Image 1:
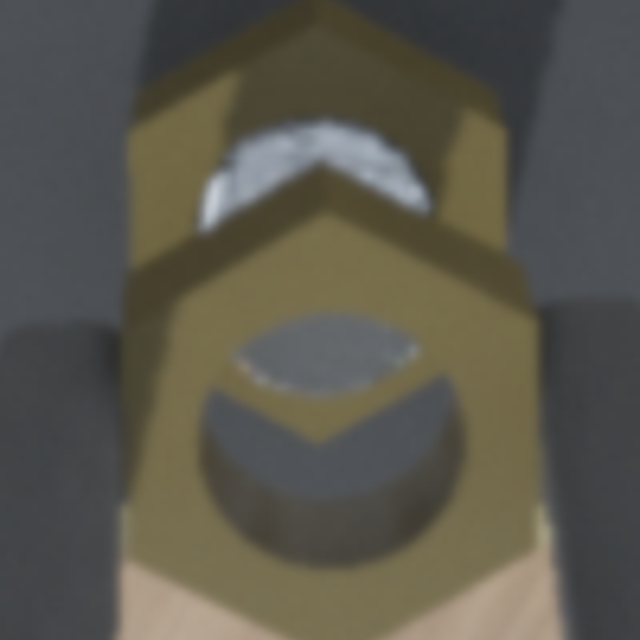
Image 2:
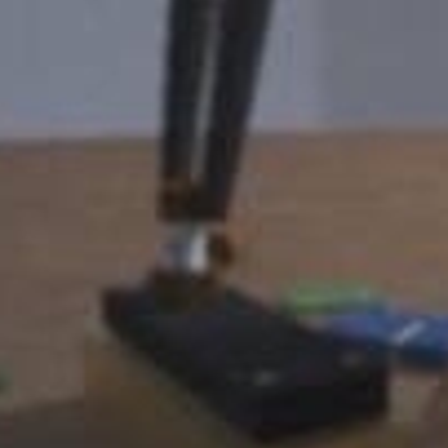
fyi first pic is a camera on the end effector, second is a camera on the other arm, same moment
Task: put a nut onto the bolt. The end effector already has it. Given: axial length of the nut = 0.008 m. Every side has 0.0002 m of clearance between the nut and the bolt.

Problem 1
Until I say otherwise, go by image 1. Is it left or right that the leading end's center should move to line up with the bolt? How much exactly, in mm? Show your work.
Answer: Leading end at [326, 376], bolt at [320, 284]
Gap along the axis ≈ 2.8 mm
Pushed straight on, it lands at [325, 358]
Its miss has a component of 5.1 px right
Scale that way ≈ 24.36 px/mm
Offset = 5.1 / 24.36 = 0.2 mm
Answer: left, 0.2 mm

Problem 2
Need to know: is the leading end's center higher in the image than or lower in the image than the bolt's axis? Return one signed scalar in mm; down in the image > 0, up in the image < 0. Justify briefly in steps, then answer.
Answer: Leading end at [326, 376], bolt at [320, 284]
Gap along the axis ≈ 2.8 mm
Pushed straight on, it lands at [325, 358]
Its miss has a component of 73.5 px down in the image
Scale that way ≈ 23.58 px/mm
Offset = 73.5 / 23.58 = 3.1 mm
Answer: 3.1

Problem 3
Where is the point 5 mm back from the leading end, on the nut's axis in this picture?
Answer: [329, 414]

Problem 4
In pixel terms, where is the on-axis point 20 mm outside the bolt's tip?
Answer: [328, 419]

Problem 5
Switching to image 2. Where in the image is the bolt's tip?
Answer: [182, 231]

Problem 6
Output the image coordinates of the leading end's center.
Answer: [193, 218]

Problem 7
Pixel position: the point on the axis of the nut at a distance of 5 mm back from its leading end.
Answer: [193, 198]

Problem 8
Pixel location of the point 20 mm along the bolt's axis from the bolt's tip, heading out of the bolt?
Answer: [178, 149]

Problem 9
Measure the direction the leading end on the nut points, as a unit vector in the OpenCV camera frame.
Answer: [0.02, 0.98, 0.20]

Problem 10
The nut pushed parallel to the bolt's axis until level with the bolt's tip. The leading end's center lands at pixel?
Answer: [194, 230]

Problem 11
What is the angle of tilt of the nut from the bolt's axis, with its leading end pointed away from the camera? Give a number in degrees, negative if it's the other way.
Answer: -1
